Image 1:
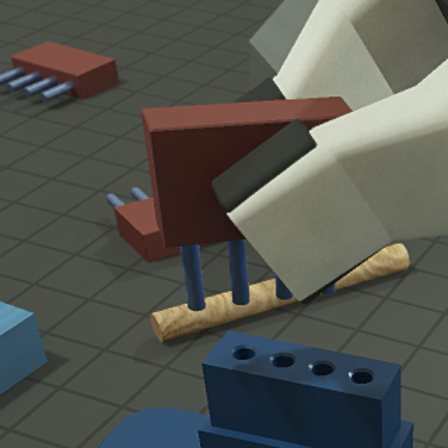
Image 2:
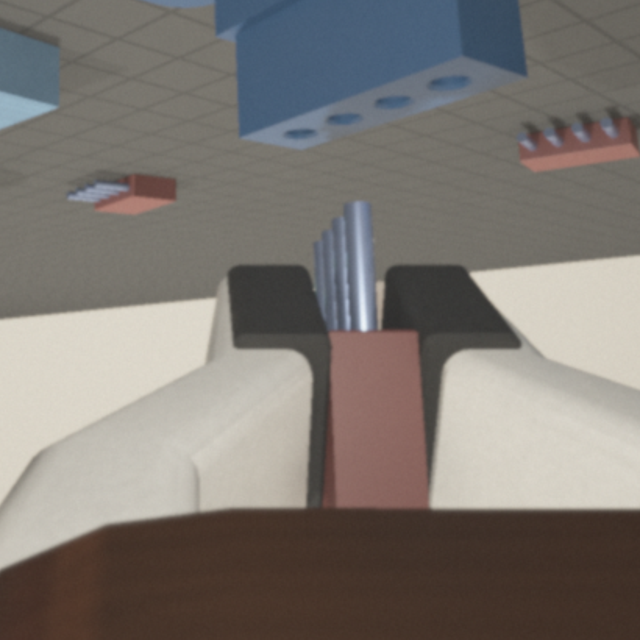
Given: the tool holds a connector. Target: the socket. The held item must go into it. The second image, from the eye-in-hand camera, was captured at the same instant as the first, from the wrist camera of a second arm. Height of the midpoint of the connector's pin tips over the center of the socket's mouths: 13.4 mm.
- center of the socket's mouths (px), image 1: [302, 363]
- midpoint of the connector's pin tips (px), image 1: [263, 298]
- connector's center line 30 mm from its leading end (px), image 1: [252, 136]
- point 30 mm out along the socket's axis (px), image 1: [291, 219]
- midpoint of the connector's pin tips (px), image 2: [338, 225]
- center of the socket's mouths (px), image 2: [367, 111]
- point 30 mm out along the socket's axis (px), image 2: [386, 358]
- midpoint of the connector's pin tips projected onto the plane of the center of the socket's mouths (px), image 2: [332, 124]
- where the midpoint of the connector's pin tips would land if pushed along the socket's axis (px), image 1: [269, 358]

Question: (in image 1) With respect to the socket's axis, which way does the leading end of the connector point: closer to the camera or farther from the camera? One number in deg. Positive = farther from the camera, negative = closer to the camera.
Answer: -2

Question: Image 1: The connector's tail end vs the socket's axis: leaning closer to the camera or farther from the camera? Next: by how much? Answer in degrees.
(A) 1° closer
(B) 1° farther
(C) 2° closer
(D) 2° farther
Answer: D

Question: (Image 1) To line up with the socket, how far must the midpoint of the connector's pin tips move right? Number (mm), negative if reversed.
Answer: +6.1

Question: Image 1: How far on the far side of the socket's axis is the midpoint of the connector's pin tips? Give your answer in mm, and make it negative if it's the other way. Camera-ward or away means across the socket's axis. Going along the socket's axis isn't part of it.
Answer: +2.3

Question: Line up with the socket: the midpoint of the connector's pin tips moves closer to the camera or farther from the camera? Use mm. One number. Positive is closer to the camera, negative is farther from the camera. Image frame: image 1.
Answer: +2.3

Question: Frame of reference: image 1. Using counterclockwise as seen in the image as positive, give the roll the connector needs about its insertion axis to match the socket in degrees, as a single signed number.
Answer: -36

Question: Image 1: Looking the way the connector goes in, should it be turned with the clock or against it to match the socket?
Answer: With it

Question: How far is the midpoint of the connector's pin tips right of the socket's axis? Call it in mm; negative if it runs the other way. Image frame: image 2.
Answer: -4.5

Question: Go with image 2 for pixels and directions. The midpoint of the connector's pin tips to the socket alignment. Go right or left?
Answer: right
